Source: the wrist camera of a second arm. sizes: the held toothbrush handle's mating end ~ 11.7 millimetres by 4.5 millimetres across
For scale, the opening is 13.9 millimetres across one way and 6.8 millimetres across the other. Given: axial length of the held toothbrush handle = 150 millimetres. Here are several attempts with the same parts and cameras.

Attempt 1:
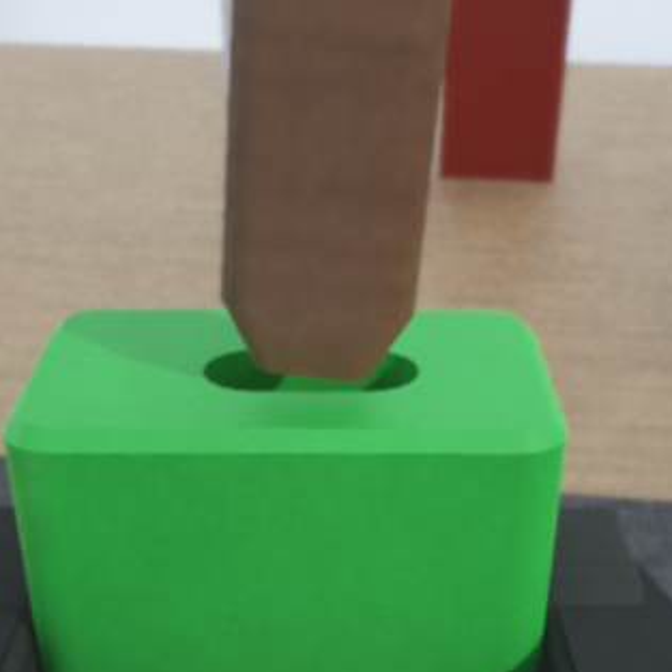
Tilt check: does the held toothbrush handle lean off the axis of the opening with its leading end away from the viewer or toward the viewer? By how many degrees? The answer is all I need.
5° toward
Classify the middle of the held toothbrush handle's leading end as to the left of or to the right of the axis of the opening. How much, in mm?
0.1 mm right
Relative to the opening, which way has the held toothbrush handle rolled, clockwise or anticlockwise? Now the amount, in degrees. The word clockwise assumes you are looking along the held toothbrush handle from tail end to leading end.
5° clockwise

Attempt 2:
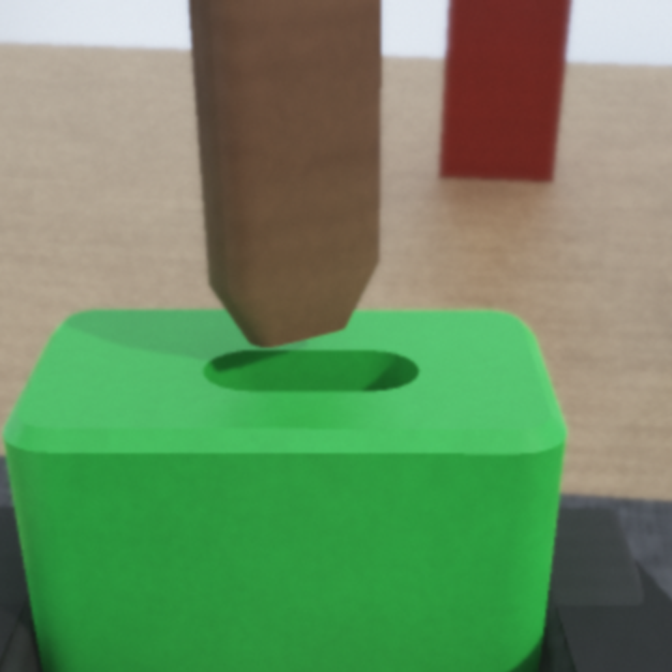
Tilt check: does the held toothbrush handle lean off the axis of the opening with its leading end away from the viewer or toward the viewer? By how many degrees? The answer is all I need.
1° away
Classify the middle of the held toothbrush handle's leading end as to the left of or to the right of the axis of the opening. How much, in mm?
0.8 mm left
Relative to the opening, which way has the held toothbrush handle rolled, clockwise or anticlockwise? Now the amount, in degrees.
32° anticlockwise

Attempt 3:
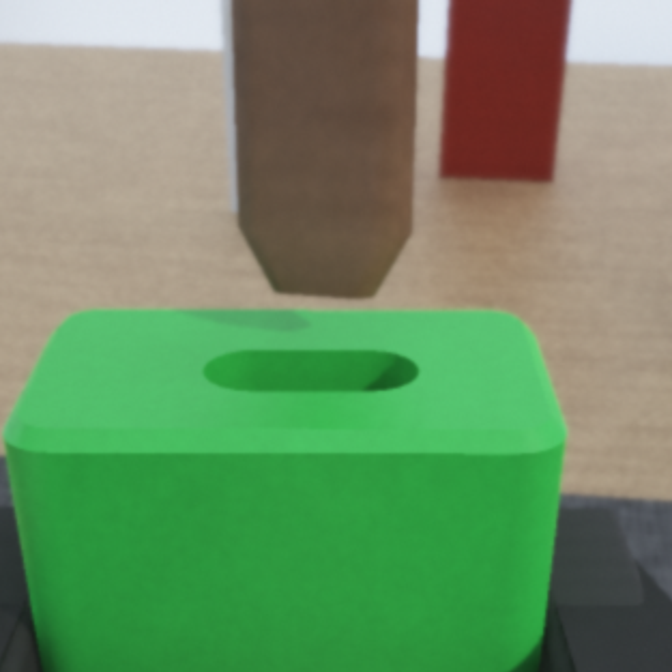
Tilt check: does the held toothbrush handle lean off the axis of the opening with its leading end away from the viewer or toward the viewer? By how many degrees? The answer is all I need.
9° toward
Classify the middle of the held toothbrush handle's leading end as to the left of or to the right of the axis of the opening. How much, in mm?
0.9 mm right
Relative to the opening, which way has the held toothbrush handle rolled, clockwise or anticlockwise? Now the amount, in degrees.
19° clockwise

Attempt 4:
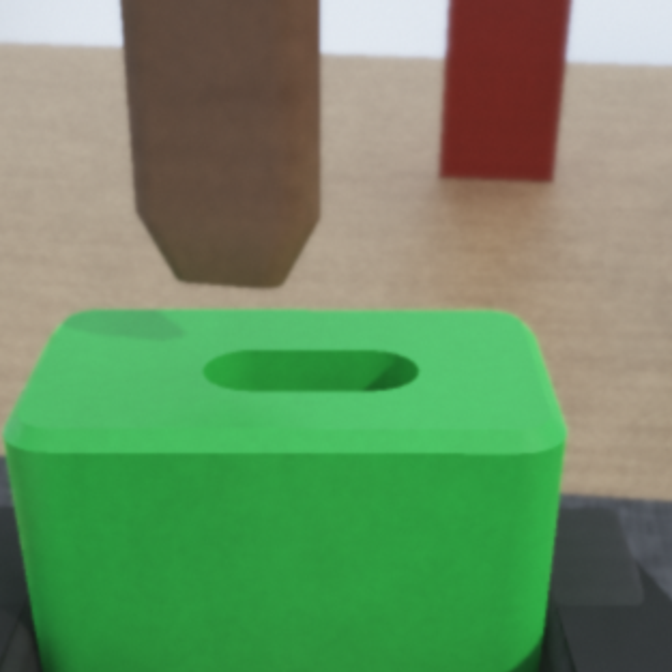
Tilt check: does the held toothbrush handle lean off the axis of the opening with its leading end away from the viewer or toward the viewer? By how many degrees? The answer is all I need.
5° toward
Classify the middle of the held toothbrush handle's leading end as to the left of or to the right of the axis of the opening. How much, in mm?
5.0 mm left
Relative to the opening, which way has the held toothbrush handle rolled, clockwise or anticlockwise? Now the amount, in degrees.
16° clockwise

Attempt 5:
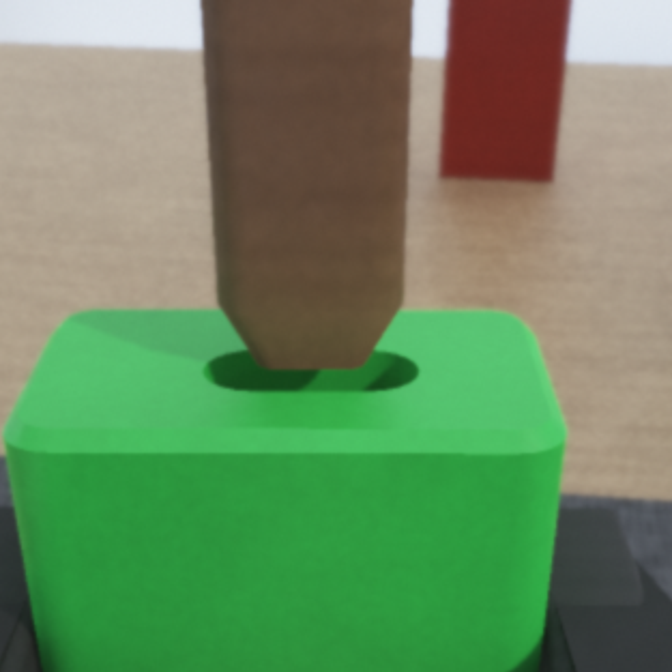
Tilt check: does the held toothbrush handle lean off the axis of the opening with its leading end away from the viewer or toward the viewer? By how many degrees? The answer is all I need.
0°
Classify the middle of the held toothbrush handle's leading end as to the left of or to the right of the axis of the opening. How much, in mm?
0.0 mm
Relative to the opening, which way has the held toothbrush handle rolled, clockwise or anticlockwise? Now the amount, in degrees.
0°

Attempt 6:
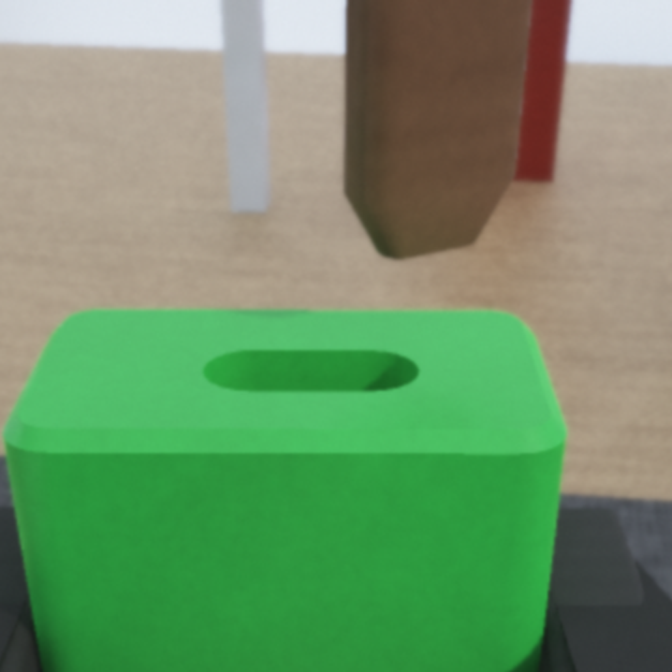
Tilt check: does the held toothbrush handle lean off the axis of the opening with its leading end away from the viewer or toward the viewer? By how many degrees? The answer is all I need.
5° away
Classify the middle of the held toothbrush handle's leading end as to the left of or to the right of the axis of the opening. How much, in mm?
7.3 mm right
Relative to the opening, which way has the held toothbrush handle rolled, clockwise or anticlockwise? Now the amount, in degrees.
28° anticlockwise

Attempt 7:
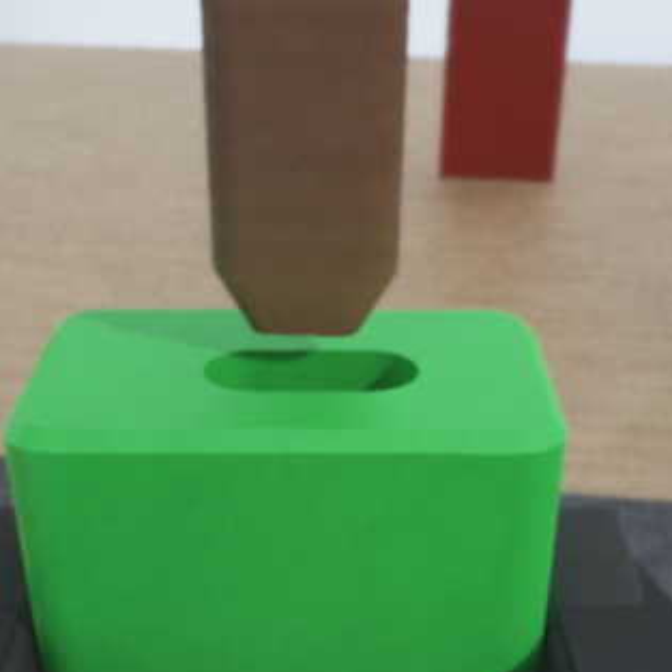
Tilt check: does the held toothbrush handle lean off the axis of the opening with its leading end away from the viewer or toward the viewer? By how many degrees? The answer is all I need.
1° away
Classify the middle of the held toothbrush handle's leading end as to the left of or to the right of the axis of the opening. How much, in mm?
0.3 mm left
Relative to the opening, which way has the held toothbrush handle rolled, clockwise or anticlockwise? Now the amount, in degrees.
3° clockwise

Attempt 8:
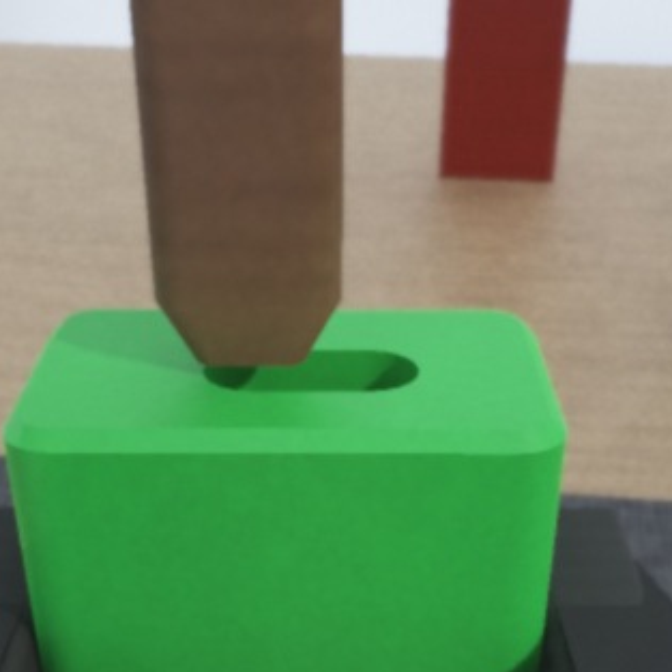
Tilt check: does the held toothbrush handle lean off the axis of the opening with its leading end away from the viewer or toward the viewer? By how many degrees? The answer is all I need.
0°
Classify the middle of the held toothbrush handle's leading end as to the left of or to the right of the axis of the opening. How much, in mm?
3.8 mm left
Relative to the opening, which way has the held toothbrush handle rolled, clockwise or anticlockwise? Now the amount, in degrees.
0°
